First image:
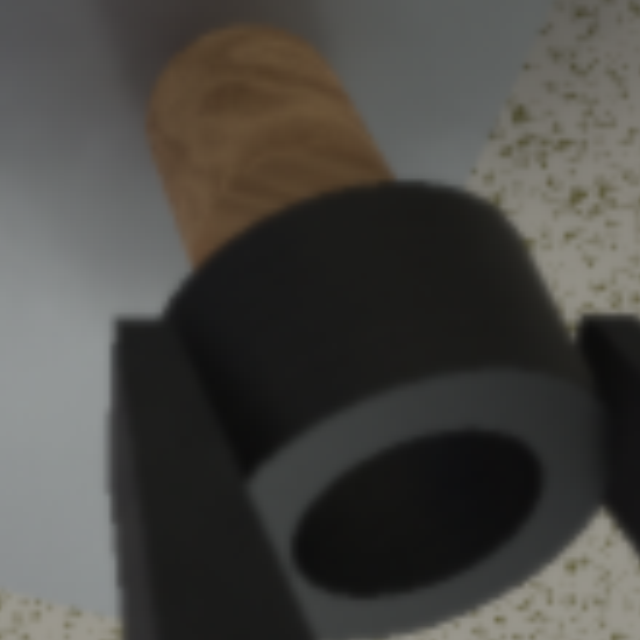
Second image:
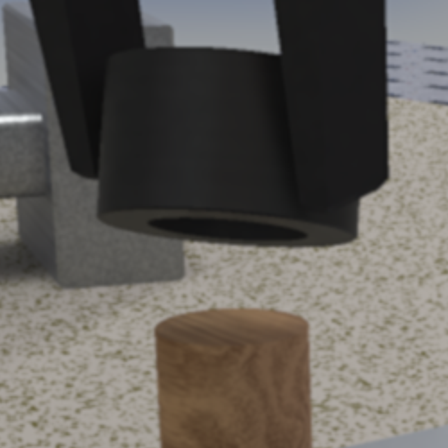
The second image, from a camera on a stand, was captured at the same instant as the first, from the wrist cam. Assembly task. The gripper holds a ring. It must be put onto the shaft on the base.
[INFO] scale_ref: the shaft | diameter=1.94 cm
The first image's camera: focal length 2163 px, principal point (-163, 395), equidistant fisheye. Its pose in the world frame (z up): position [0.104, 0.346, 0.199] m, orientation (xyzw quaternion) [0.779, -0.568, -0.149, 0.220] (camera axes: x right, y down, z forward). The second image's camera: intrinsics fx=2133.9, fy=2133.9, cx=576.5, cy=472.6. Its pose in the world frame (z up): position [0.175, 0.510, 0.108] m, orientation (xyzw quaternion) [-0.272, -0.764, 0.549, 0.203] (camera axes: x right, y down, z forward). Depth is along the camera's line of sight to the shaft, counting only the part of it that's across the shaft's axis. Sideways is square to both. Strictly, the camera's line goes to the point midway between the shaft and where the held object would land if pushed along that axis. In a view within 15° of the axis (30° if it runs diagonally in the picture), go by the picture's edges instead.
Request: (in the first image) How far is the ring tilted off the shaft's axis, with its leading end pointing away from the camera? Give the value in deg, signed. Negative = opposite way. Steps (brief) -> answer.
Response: If it were straight, the ring would be seen about 32° from end-on
It's seen about 52° from end-on
Its tail end leans 52 - 32 = 20° further from the camera, so its leading end points nearer to the camera
Answer: -20
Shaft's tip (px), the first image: (307, 254)
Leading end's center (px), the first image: (341, 326)
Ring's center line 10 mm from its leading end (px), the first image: (380, 422)
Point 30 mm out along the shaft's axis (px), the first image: (391, 443)
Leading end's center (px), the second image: (227, 229)
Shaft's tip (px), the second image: (232, 326)
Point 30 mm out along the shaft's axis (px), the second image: (222, 87)
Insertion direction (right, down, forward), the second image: [-0.01, 0.95, 0.31]
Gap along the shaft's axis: 12.4 mm
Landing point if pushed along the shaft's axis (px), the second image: (231, 326)
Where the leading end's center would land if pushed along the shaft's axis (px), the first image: (308, 255)
